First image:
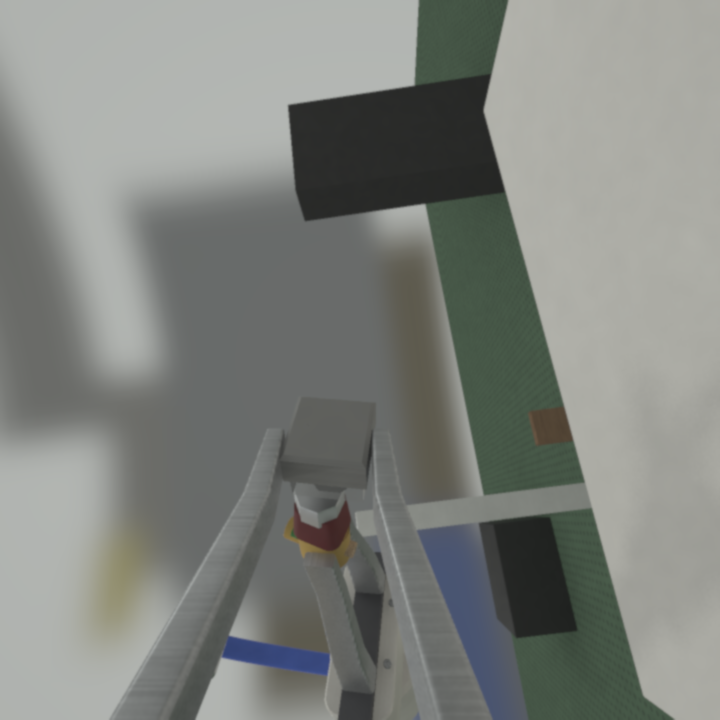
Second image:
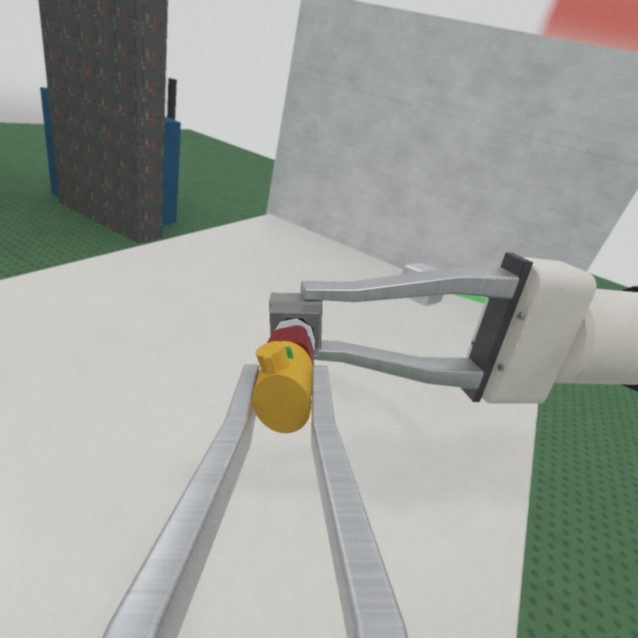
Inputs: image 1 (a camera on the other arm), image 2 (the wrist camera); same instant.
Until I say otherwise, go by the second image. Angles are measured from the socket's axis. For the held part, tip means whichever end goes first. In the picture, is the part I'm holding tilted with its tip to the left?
No
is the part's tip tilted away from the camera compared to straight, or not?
yes
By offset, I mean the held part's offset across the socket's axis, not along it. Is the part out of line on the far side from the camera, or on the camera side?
On the camera side, 7.0 mm.
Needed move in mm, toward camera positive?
-7.0 mm
